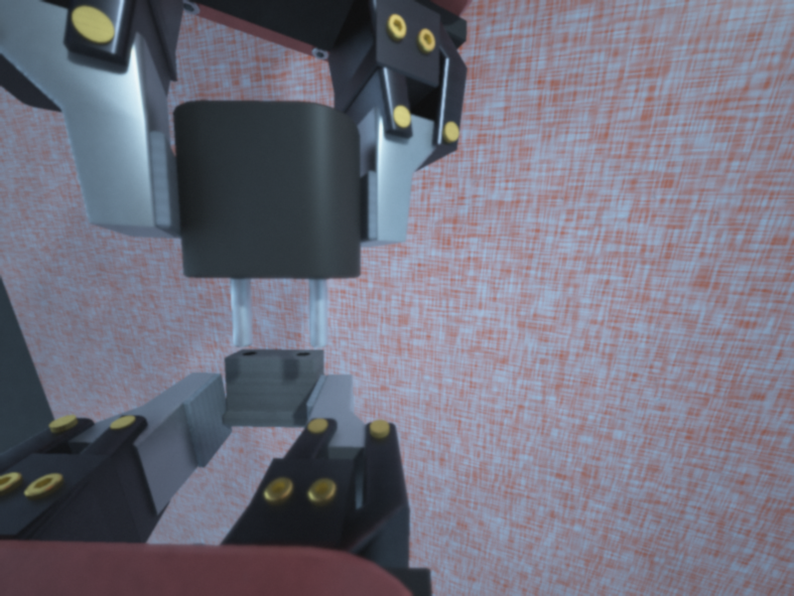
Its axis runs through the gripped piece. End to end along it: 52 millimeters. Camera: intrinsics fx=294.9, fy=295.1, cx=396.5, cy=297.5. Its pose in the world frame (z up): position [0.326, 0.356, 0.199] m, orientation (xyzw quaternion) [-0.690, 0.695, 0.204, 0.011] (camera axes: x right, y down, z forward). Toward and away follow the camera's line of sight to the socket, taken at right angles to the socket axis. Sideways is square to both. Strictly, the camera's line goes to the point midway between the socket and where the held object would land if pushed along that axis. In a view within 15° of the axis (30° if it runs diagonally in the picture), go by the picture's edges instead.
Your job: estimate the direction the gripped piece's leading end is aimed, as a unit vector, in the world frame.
[-0.98, 0.00, 0.18]
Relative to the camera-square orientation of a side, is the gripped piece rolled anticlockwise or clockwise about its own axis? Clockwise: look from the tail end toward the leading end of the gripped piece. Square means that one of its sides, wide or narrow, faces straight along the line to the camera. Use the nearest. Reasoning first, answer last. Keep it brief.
Across its leading end, its midline runs from (235, 345) to (327, 346)
Square to the camera, that would run from (228, 350) to (328, 341)
So it's rolled about 22° clockwise
Final answer: clockwise
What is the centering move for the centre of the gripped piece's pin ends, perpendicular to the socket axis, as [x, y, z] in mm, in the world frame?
[-4.3, 21.7, -23.5]
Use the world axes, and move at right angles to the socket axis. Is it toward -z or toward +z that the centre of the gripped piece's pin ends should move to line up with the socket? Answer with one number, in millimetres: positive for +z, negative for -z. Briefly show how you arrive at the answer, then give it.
Move to the right ≈ -1.4 mm, along [-0.12, -0.77, -0.63]
Move away from the viewer ≈ 32.3 mm, along [-0.14, 0.64, -0.76]
z: -1.4 × -0.63 + 32.3 × -0.76 = -23.7 mm
Final answer: -23.7
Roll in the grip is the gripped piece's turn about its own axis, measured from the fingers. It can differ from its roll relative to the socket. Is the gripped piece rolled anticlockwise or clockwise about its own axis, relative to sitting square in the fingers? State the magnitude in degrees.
clockwise, 29°
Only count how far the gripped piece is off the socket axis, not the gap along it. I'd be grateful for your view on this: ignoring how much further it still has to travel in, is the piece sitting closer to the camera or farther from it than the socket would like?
closer
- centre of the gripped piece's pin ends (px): (281, 345)
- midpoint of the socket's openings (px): (276, 353)
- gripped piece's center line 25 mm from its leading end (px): (278, 244)
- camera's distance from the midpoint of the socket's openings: 11.4 cm
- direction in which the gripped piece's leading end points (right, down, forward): [-0.01, 0.99, 0.10]
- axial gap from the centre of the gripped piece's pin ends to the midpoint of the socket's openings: 10.8 mm
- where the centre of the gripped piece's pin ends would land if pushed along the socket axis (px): (282, 387)
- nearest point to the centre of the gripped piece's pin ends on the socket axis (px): (275, 323)
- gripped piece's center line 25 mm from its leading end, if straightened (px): (278, 244)
